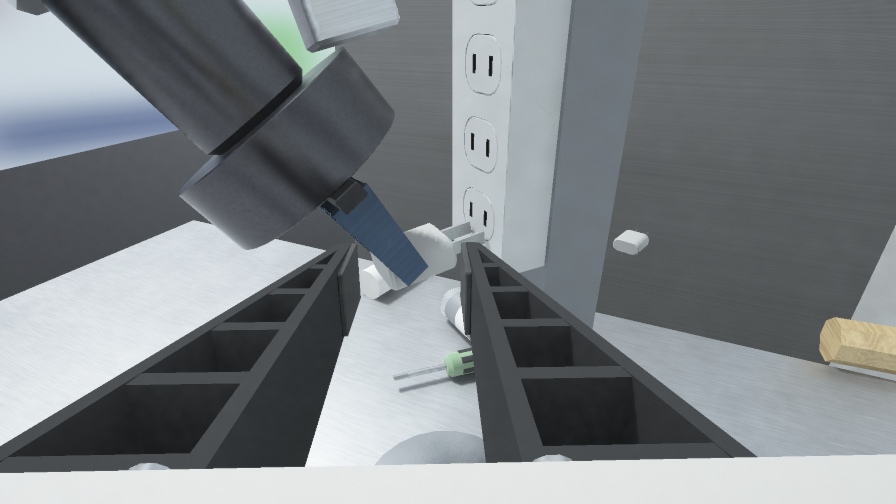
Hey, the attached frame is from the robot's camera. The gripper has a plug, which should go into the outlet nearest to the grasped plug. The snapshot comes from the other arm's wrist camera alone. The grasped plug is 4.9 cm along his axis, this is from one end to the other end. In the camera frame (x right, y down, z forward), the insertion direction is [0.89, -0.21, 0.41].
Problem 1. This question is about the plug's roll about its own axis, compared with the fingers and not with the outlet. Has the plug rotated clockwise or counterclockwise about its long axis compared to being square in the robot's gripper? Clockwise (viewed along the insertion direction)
Clockwise

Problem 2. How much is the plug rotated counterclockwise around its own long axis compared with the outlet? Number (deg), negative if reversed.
-1

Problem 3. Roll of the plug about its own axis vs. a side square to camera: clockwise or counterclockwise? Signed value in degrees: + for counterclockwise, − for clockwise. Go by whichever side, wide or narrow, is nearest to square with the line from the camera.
-32

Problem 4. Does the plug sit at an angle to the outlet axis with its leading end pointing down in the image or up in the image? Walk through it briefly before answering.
Leading end at [477, 231]
30 mm back along its center line: [420, 252]
If it were straight, that would be at [419, 244]
The difference has a component of 8.4 px down in the image
At about 2.23 px/mm, that's 8.4 / 2.23 = 3.8 mm
Its tail end leans asin(3.8 / 30) = 7° that way, so its leading end points up in the image
Final answer: Up

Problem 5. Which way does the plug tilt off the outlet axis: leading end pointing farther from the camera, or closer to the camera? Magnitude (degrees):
Closer, 4°

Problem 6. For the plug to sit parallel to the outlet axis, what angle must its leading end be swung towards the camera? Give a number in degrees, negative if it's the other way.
-4

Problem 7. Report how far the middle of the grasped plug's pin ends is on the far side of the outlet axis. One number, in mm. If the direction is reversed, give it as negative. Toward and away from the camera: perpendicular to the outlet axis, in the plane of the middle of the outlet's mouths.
3.4

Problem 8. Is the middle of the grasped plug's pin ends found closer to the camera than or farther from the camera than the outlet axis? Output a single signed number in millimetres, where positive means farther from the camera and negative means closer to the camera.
3.4
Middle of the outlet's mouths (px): [478, 213]
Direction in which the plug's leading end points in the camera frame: [0.88, -0.34, 0.34]

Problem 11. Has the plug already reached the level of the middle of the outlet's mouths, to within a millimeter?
Yes
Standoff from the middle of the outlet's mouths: 0.5 mm
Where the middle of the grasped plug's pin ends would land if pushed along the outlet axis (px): [478, 231]
